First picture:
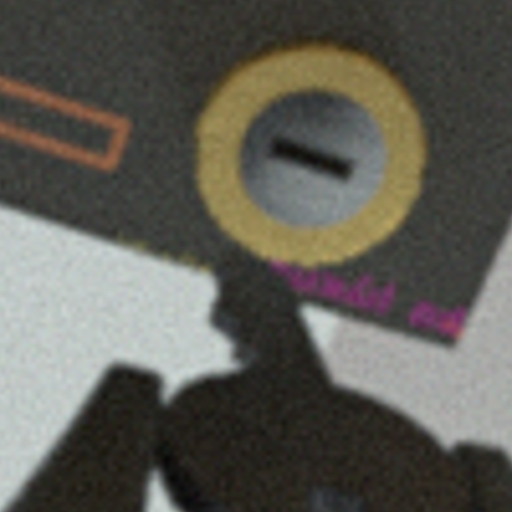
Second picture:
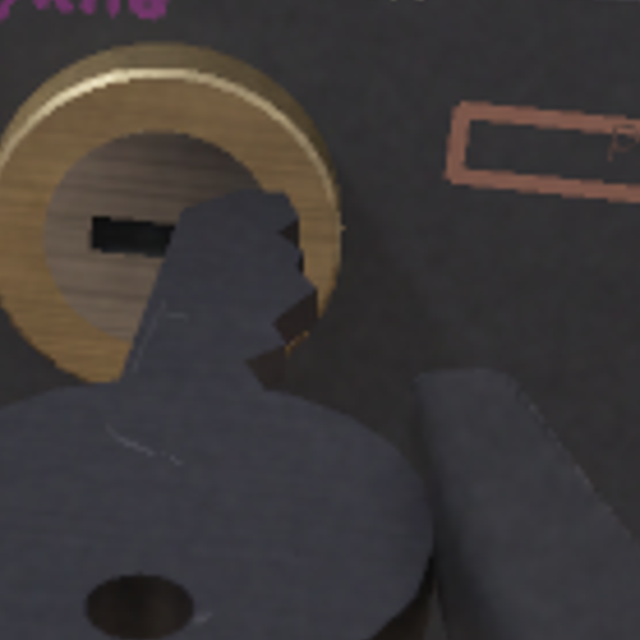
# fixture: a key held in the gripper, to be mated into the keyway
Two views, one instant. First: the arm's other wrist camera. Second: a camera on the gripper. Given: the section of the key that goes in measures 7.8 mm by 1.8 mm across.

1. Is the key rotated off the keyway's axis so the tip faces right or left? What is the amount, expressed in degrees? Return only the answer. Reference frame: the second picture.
7.5° right
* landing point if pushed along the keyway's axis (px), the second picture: (261, 128)

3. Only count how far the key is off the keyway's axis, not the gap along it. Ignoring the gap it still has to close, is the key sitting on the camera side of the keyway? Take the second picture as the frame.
Yes

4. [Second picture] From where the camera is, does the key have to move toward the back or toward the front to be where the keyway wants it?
back
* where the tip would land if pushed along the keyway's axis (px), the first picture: (230, 215)
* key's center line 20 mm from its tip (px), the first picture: (278, 380)
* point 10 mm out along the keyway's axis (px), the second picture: (153, 322)
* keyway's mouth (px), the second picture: (160, 240)
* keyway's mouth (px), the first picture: (312, 159)
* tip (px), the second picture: (263, 206)

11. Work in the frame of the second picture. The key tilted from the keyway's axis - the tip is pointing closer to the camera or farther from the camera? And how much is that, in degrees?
0.0°
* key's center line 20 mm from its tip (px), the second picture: (209, 397)
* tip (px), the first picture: (234, 261)
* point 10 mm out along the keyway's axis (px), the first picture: (322, 199)
